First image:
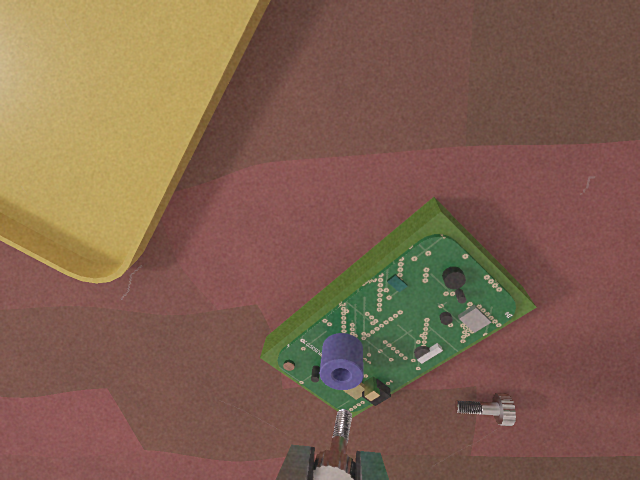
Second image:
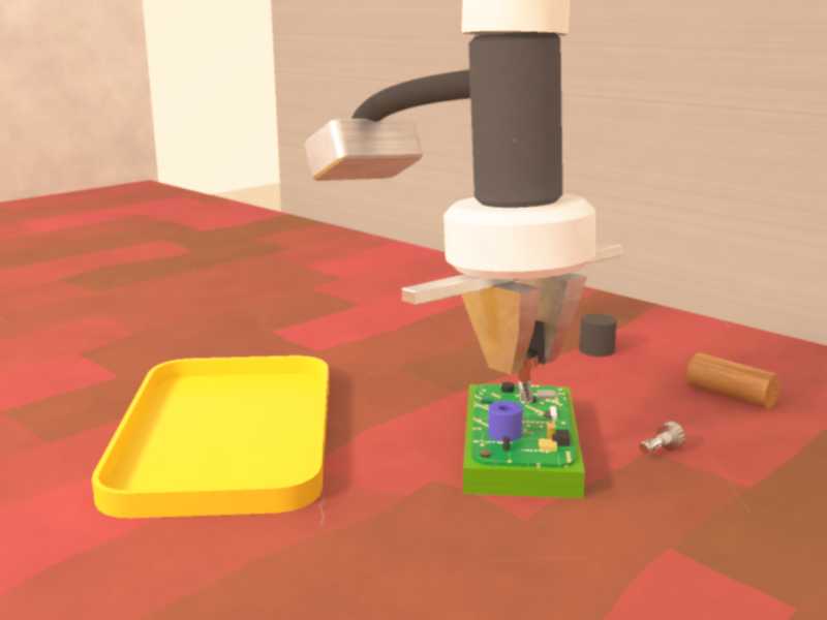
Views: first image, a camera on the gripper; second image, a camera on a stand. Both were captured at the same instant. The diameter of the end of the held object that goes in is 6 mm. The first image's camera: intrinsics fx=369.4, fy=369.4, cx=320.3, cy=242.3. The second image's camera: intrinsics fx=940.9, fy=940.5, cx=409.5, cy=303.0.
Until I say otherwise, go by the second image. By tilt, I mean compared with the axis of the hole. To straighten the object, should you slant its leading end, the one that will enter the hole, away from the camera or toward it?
toward
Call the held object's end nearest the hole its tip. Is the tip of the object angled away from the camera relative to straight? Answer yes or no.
yes
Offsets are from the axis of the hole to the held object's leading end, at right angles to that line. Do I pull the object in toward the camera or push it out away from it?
Push it out away from the camera, 7.5 mm.
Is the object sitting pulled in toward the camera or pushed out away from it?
Pulled in toward the camera, 7.5 mm.
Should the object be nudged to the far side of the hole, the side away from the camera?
Yes
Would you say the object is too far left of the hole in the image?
No
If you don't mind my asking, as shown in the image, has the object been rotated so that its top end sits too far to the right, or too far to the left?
Its top end sits 6° too far to the left.
